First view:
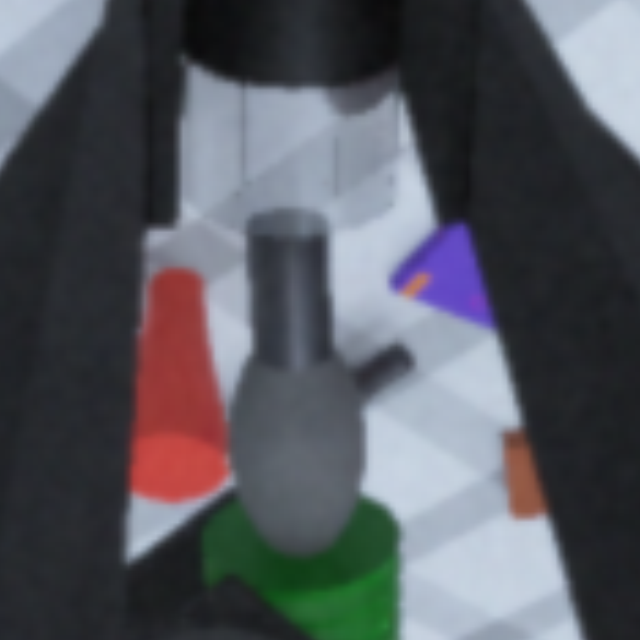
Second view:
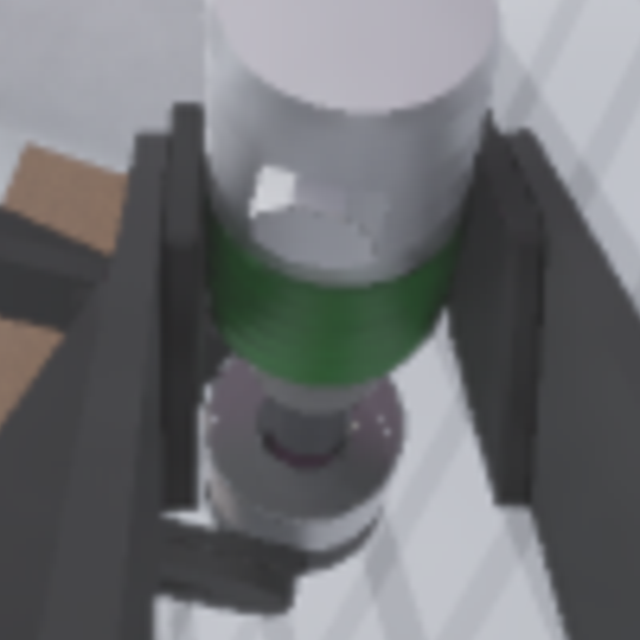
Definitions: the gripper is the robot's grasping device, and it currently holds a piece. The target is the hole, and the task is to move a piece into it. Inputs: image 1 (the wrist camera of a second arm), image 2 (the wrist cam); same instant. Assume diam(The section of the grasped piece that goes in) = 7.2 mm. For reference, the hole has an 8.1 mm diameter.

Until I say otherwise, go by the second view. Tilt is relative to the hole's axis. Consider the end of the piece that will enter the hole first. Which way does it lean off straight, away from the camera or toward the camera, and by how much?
Toward the camera, 4°
